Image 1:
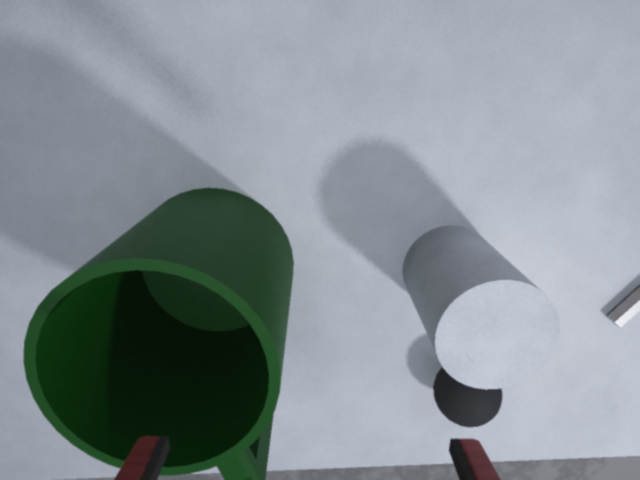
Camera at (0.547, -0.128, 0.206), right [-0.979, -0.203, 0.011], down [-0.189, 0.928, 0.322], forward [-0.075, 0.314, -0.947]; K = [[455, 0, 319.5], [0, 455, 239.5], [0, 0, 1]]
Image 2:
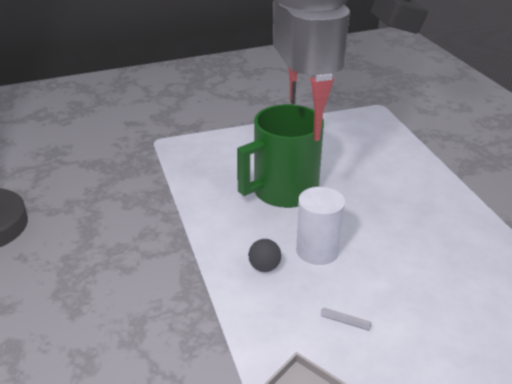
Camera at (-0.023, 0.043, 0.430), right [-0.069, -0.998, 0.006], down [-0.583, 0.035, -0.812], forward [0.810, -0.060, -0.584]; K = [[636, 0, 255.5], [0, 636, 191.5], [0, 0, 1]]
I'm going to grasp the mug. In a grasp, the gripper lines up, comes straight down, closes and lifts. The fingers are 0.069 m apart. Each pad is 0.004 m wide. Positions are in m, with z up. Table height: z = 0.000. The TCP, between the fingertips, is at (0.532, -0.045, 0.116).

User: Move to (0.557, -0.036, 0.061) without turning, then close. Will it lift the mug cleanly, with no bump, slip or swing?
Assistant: Yes.

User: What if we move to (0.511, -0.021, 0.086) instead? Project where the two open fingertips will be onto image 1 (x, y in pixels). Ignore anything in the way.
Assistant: (251, 441) and (460, 443)

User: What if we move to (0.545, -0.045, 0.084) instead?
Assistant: (158, 357) and (379, 359)

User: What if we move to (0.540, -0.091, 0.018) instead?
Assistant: (230, 177) and (395, 180)
